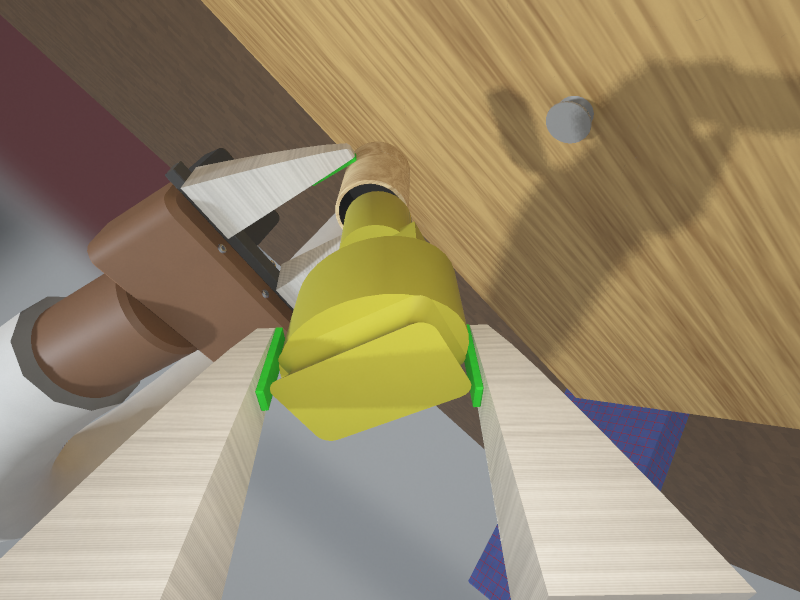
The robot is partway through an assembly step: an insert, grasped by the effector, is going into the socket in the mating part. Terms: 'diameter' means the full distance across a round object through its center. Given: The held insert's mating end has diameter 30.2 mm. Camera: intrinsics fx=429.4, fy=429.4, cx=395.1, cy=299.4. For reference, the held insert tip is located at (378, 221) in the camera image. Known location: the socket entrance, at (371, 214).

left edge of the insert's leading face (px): (347, 216)
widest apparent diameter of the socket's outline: 66 px
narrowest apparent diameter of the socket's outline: 57 px
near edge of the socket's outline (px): (376, 184)
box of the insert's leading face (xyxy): [347, 191, 409, 248]
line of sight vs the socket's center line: 31°
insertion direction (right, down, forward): [0.05, -0.67, 0.74]
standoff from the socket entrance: 6.1 mm
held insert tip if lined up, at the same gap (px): (370, 221)
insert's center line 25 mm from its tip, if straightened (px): (373, 253)
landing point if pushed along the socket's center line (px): (379, 214)
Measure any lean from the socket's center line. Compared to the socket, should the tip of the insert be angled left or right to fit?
Right.
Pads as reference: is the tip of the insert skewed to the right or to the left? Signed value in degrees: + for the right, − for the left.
0
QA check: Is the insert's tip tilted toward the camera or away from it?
The tip is tilted 5° away from the camera.
